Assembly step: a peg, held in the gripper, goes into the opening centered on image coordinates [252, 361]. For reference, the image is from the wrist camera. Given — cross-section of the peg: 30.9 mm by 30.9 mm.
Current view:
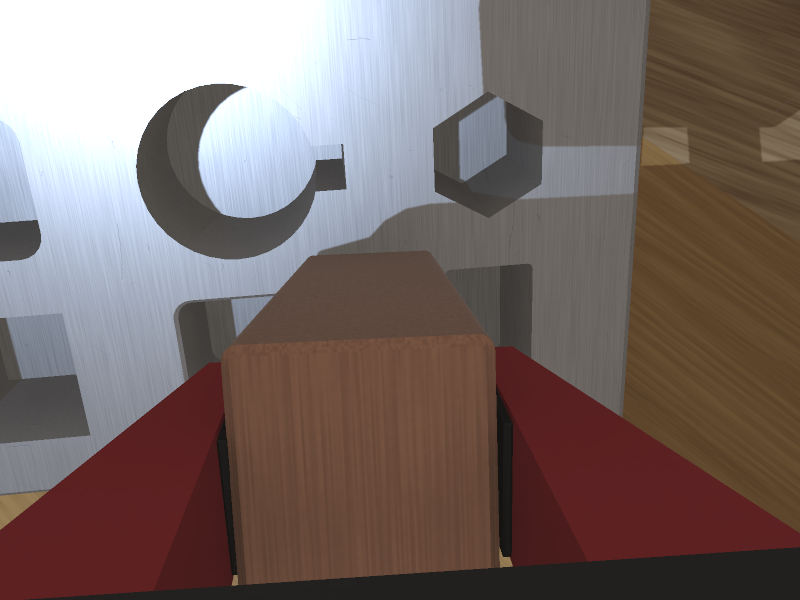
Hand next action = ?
Swing the peg's tail end 5° right and 12° away from the camera, pivoting on its leading end. Shift the peg 30.0 mm left and 19.0 mm away from the camera. Then slide it straight in.

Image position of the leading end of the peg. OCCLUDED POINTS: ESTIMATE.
(371,314)

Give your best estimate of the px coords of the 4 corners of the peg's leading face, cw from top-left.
(310,259), (427,254), (431,368), (317,373)

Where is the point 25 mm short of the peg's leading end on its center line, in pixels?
(370,335)

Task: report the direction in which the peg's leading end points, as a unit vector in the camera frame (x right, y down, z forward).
[-0.02, -0.16, 0.99]

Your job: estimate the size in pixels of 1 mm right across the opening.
3.8

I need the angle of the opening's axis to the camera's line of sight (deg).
26

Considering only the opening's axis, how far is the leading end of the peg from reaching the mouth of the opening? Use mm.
11.7 mm

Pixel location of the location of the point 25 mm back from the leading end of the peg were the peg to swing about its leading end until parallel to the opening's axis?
(379,359)

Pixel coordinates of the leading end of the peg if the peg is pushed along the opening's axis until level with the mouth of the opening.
(369,297)
